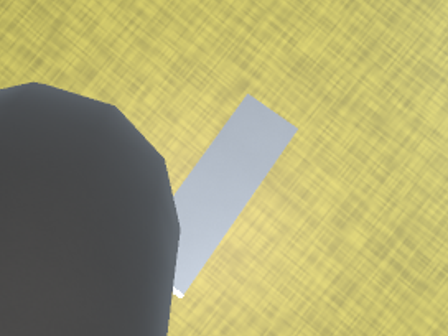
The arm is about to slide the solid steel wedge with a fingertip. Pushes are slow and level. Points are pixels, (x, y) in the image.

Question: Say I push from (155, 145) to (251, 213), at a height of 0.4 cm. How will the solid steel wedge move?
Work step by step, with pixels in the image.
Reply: In the image, it goes mostly right.
The center of mass is at (198, 216).
The push's line passes above the center of mass.
Pushing right, above the center of mass, turns it clockwise.
Answer: It slides, and turns clockwise by about 50° (seen from above).
